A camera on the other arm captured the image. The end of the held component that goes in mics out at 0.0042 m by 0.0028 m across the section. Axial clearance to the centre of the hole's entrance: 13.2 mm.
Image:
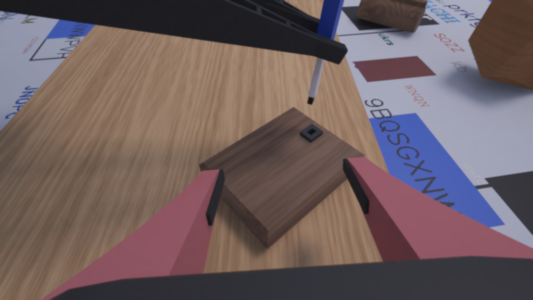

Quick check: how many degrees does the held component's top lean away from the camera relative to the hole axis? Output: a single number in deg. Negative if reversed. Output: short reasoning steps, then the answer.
Tip at (310, 102)
30 mm back along its center line: (323, 48)
If it were straight, that would be at (318, 50)
The difference has a component of 2.7 px farther from the camera
At about 1.09 px/mm, that's 2.7 / 1.09 = 2.5 mm
Its top leans asin(2.5 / 30) = 5° that way, so its tip points closer to the camera
So: 5
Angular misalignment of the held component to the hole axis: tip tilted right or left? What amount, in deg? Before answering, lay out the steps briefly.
Tip at (310, 102)
30 mm back along its center line: (323, 48)
If it were straight, that would be at (318, 50)
The difference has a component of 4.2 px right
At about 2.2 px/mm, that's 4.2 / 2.2 = 1.9 mm
Its top leans asin(1.9 / 30) = 4° that way, so its tip points left
So: 4° left
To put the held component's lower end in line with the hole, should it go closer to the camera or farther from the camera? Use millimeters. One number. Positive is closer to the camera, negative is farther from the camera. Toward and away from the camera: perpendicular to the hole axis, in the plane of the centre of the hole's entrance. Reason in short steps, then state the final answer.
Tip at (310, 102), hole at (311, 131)
Gap along the axis ≈ 13.2 mm
Pushed straight in, it lands at (307, 120)
Its miss has a component of 10.2 px farther from the camera
Scale that way ≈ 1.22 px/mm
Offset = 10.2 / 1.22 = 8.4 mm
So: 8.4
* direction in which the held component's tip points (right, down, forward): [-0.08, 0.71, 0.70]
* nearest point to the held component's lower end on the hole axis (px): (314, 113)
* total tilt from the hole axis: 6°
